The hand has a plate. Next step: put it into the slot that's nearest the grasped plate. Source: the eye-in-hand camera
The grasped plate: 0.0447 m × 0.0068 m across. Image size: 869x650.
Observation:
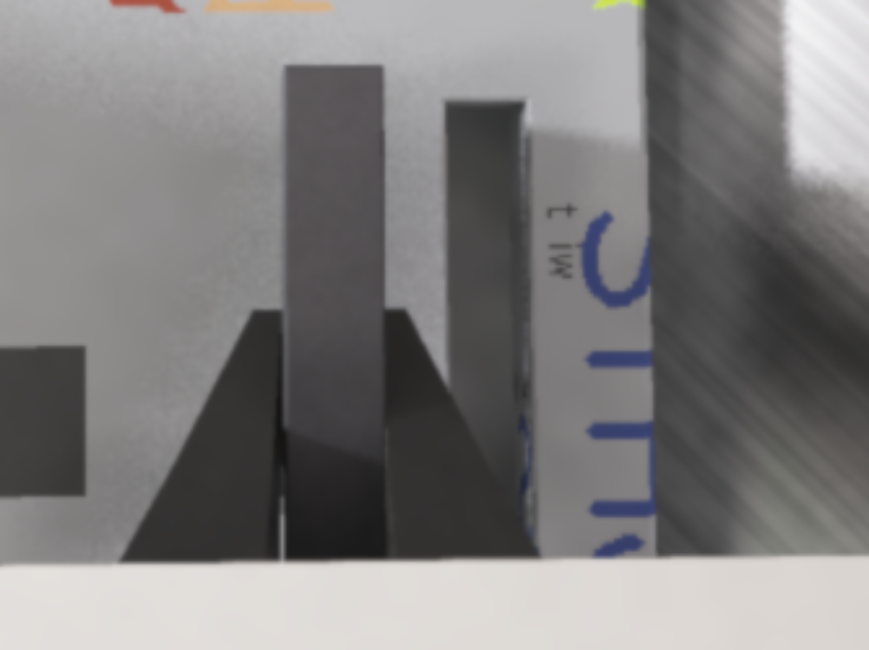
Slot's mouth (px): x=490, y=333
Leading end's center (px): x=319, y=335
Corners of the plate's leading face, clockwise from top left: x=281, y=94, x=354, y=94, x=356, y=580, x=283, y=582
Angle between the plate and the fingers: 31°
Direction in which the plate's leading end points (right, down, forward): [-0.06, 0.06, 1.00]
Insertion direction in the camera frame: [-0.02, 0.06, 1.00]
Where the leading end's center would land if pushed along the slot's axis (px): x=319, y=324
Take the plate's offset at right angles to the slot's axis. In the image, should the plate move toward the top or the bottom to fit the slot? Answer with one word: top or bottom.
bottom
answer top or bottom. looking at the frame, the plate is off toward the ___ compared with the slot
top
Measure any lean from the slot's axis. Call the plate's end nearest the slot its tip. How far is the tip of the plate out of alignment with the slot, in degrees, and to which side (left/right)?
2 degrees, left
